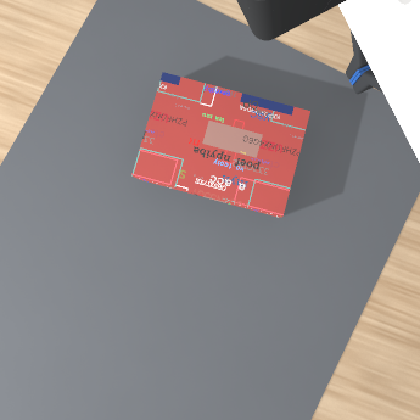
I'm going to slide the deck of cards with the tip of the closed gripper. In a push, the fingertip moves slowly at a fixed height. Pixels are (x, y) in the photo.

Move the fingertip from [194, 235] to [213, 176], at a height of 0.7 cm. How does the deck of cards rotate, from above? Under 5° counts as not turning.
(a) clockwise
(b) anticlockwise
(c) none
c

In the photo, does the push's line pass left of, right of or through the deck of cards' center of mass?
Through it

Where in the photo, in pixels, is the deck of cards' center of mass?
[222, 146]

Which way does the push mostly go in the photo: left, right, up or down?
up
